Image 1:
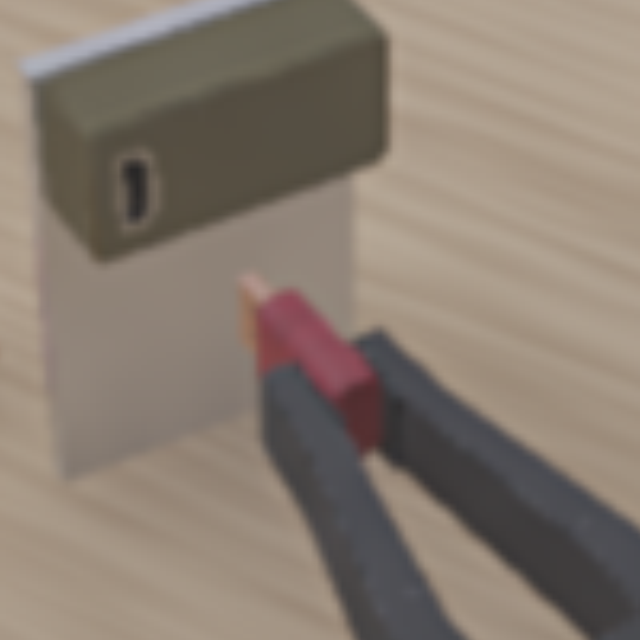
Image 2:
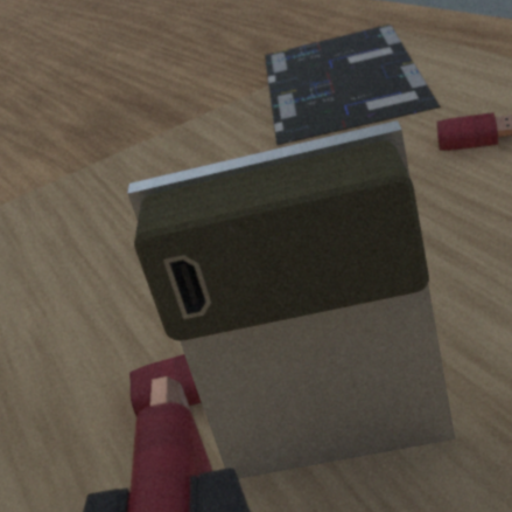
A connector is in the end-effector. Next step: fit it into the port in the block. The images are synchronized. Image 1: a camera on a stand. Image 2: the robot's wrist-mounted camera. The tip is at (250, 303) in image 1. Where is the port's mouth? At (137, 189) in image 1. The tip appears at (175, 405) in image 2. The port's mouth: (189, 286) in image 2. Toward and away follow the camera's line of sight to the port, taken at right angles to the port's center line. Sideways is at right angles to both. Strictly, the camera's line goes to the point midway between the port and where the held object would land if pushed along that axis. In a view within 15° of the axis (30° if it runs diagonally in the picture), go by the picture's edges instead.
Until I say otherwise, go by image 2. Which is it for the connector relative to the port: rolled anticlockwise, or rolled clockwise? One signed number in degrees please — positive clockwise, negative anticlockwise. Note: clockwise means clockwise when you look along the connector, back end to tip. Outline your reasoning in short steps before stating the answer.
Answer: Across its tip, its midline runs from (163, 407) to (187, 402)
Matched to the port, that would run from (163, 407) to (187, 402)
So it's rolled about 0°
Final answer: 0
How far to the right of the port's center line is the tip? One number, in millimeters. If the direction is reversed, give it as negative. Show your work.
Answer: Tip at (175, 405), port at (189, 286)
Gap along the axis ≈ 41.6 mm
Pushed straight in, it lands at (183, 272)
Its miss has a component of 6.1 px to the left
Scale that way ≈ 4.47 px/mm
Offset = 6.1 / 4.47 = 1.4 mm
Final answer: -1.4
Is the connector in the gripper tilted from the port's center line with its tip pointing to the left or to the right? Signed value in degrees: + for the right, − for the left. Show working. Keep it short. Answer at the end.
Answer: Tip at (175, 405)
20 mm back along its center line: (173, 497)
If it were straight, that would be at (170, 496)
The difference has a component of 3.4 px to the right
At about 6.42 px/mm, that's 3.4 / 6.42 = 0.5 mm
Its back end leans asin(0.5 / 20) = 1° that way, so its tip points to the left
Final answer: -1
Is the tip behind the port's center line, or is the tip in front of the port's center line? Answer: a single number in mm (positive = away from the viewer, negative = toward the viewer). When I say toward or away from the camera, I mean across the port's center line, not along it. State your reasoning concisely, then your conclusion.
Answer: Image 2: tip at (175, 405), port at (189, 286)
Image 1: tip at (250, 303), port at (137, 189)
Let g be the gap along the axis, d the offset away from image 2's camera, and s the offset to the right in image 2
s ≈ -1.4 mm
In image 2 it looks 20.9 mm out along the axis: 0.58 g + 0.82 d + 0.01 s = 20.9
In image 1 it looks 1.8 mm across the axis (right is positive): -0.73 d + 0.68 s = 1.8
Solving: g = 41.4 mm, d = -3.8 mm
Final answer: -3.8
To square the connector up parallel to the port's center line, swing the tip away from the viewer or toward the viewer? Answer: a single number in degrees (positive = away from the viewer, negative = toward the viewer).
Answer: +1
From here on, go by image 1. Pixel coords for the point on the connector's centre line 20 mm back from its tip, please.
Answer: (312, 372)
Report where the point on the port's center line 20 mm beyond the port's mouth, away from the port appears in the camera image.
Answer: (191, 252)
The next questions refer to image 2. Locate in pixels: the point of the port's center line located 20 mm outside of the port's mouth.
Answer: (186, 344)
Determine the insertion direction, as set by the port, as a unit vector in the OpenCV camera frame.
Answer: [0.01, -0.46, 0.89]
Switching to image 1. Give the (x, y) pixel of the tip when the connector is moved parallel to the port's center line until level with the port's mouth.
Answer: (135, 172)
